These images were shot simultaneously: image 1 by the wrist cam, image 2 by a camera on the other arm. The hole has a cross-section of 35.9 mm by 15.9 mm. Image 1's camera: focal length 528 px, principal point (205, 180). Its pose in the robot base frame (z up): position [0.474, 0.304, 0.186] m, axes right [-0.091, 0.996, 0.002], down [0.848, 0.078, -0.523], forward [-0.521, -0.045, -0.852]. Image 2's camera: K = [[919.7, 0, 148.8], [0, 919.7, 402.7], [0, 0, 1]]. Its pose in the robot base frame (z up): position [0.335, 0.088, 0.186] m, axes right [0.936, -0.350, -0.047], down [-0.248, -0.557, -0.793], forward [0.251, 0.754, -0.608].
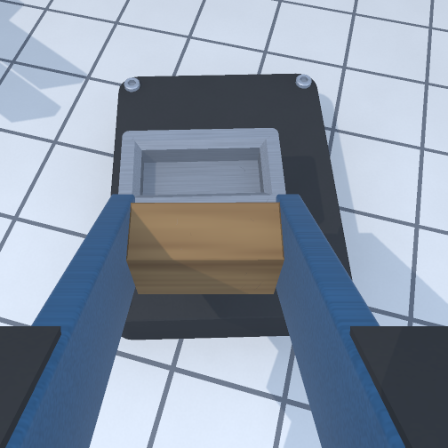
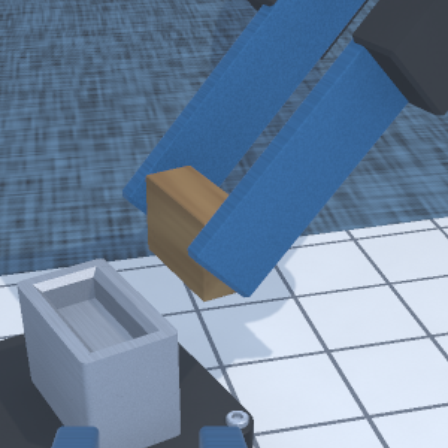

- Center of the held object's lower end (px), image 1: (205, 268)
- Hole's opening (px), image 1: (201, 167)
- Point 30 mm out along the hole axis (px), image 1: (200, 100)
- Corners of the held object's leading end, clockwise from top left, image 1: (141, 243), (269, 243), (273, 294), (138, 294)
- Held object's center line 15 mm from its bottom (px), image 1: (205, 244)
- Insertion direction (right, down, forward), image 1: [0.00, 0.52, 0.85]
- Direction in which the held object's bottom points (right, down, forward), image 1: [0.01, 0.51, 0.86]
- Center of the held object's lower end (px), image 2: (196, 269)
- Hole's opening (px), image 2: (93, 306)
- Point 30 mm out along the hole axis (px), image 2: (83, 204)
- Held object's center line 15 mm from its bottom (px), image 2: (196, 220)
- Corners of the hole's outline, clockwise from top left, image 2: (41, 285), (92, 271), (149, 329), (94, 346)
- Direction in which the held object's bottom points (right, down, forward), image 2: [0.03, 0.79, 0.61]
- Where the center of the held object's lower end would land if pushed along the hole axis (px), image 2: (196, 274)
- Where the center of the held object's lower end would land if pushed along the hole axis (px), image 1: (205, 271)
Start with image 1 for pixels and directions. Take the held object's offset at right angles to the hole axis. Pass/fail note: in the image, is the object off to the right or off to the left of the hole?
Off to the right
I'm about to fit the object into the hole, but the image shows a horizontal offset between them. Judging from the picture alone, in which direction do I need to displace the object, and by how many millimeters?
Left, 1.2 mm.
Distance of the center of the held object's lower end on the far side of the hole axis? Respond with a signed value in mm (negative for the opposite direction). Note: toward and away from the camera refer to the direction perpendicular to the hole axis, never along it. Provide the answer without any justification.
-32.4
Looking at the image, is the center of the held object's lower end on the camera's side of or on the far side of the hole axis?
Camera's side
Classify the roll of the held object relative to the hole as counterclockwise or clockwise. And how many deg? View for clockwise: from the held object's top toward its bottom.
2 degrees clockwise
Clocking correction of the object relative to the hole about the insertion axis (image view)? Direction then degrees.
CCW 2 deg
